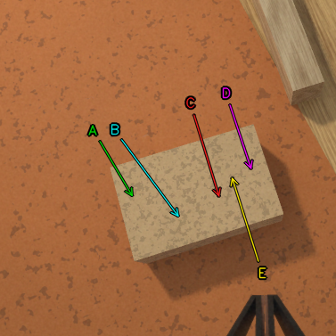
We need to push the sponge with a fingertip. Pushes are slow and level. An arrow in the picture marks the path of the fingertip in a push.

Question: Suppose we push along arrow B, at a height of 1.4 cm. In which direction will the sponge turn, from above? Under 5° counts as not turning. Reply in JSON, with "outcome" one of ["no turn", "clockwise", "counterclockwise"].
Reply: {"outcome": "counterclockwise"}
